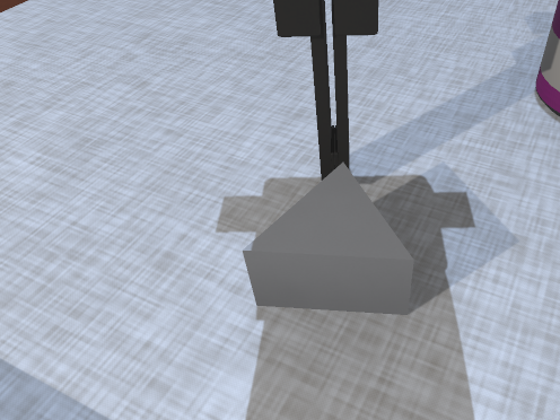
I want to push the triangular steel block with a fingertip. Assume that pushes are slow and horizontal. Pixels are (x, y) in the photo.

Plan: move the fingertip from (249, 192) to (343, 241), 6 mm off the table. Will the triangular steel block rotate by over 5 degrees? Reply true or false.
true
